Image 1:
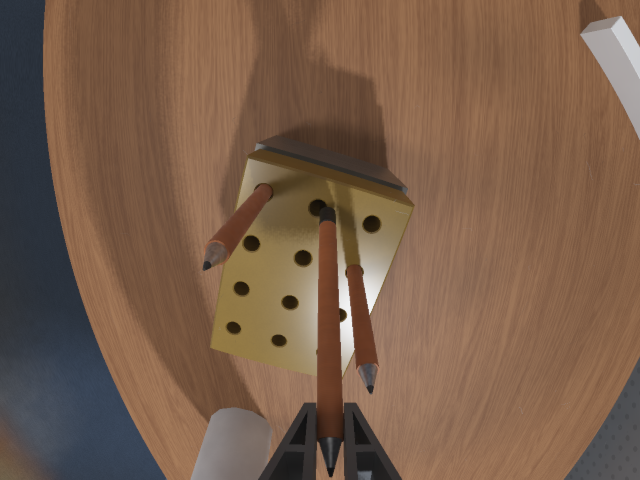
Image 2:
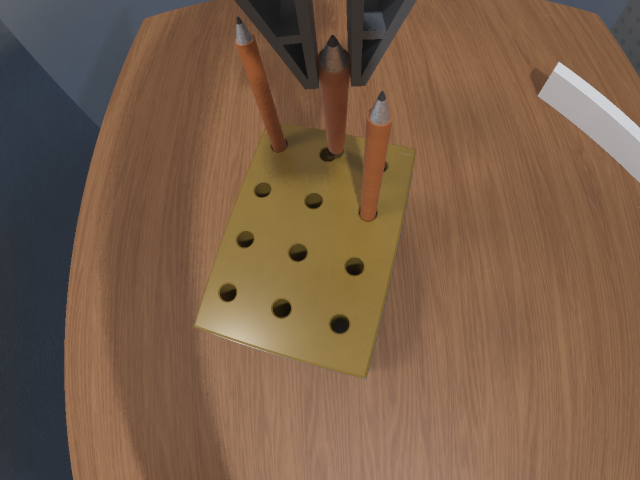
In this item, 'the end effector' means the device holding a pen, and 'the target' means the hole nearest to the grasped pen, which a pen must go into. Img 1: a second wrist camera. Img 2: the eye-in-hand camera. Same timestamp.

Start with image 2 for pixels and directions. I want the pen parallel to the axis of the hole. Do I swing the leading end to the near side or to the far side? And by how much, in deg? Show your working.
If it were straight, the pen would be seen about 32° from end-on
It's seen about 12° from end-on
Its back end leans 32 - 12 = 20° to the near side, so its leading end points to the far side
Answer: Near side, 20 deg
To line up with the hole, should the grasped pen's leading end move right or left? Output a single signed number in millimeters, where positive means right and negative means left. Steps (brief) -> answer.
Leading end at (336, 151), hole at (328, 154)
Gap along the axis ≈ 3.3 mm
Pushed straight in, it lands at (336, 154)
Its miss has a component of 8.5 px right
Scale that way ≈ 1.95 px/mm
Offset = 8.5 / 1.95 = 4.4 mm
Answer: -4.4
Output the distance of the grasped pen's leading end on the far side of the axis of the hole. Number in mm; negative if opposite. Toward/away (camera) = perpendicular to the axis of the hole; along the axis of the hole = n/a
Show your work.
Image 2: leading end at (336, 151), hole at (328, 154)
Image 1: leading end at (327, 212), hole at (318, 208)
Let g be the gap along the axis, d the offset away from image 2's camera, and s the offset to the right in image 2
s ≈ 4.4 mm
In image 2 it looks 0.9 mm out along the axis: 0.53 g + 0.85 d - 0.02 s = 0.9
In image 1 it looks 1.1 mm out along the axis: 0.27 g - 0.95 d - 0.16 s = 1.1
Solving: g = 3.4 mm, d = -0.9 mm
Answer: -0.9
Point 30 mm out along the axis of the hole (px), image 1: (315, 228)
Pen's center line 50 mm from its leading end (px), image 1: (328, 296)
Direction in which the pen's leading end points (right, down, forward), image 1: [-0.01, -0.66, 0.75]
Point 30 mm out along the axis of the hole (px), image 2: (324, 118)
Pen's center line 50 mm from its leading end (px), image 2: (335, 124)
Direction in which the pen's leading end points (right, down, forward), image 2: [0.02, -0.06, 1.00]
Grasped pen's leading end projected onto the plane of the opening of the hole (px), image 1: (327, 210)
